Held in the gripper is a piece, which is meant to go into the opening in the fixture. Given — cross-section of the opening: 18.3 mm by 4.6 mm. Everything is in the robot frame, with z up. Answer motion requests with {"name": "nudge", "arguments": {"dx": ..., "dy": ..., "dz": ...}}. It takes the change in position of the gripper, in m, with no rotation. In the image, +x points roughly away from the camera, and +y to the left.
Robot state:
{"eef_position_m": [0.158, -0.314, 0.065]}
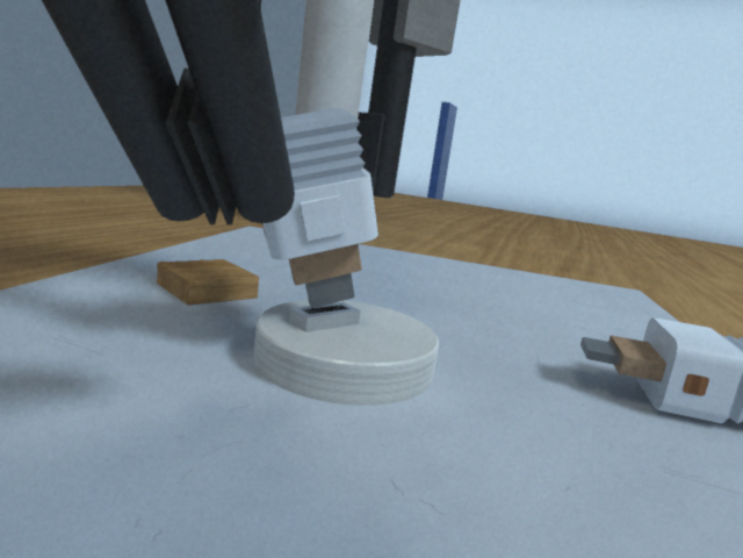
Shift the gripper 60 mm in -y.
{"name": "nudge", "arguments": {"dx": 0.000, "dy": -0.060, "dz": 0.000}}
